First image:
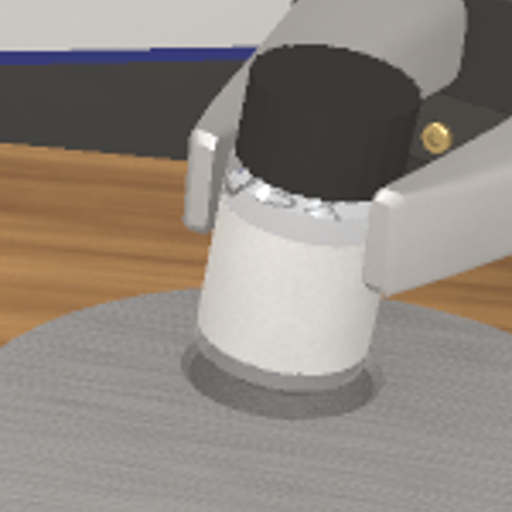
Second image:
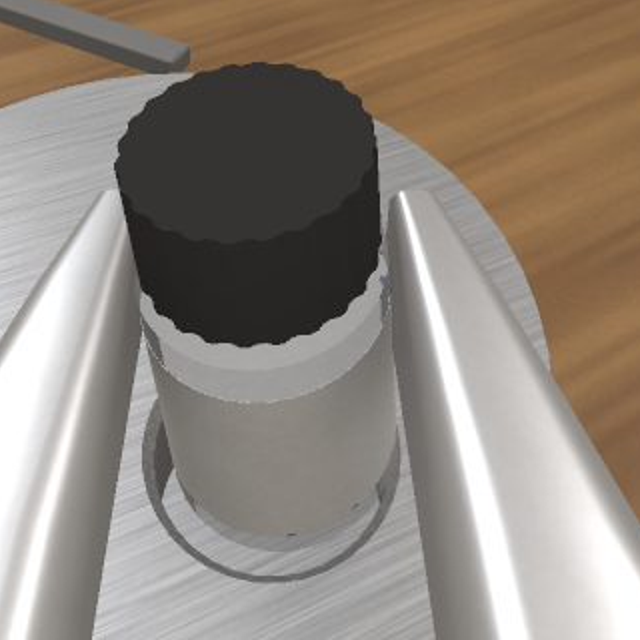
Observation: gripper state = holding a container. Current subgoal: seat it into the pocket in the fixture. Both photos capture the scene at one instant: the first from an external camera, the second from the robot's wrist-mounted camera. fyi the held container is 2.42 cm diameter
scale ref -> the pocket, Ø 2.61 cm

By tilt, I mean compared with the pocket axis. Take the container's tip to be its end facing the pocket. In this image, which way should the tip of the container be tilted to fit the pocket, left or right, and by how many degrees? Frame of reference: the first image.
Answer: Right, 5 degrees
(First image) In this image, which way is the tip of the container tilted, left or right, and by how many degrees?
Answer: Left, 5 degrees
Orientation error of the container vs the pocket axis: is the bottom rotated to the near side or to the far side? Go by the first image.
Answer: Far side
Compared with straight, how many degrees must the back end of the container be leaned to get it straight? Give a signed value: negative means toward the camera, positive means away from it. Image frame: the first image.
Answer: +2°
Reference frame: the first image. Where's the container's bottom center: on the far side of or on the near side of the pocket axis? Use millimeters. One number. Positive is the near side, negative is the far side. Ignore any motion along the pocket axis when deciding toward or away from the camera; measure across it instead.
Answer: -2
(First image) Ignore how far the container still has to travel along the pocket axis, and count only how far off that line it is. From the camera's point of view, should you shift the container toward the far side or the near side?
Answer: The near side
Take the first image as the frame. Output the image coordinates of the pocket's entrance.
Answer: (282, 370)
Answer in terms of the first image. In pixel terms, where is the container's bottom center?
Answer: (277, 357)
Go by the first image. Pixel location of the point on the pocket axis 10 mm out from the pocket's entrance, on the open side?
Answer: (289, 306)
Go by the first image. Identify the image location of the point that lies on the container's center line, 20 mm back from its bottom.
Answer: (303, 232)
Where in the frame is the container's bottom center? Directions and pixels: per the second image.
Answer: (285, 442)
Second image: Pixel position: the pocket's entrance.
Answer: (271, 441)
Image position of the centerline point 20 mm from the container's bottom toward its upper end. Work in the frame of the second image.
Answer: (268, 318)
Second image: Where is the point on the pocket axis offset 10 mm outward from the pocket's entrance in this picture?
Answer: (272, 381)
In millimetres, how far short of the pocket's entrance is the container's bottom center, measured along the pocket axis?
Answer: 1 mm
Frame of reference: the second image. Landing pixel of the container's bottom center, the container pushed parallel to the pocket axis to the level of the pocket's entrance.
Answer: (285, 449)
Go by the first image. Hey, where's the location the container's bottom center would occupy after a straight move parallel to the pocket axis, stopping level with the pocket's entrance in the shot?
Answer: (276, 364)
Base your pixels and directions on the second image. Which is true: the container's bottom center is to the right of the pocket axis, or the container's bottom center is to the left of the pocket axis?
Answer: Right
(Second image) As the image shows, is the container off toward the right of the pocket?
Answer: Yes
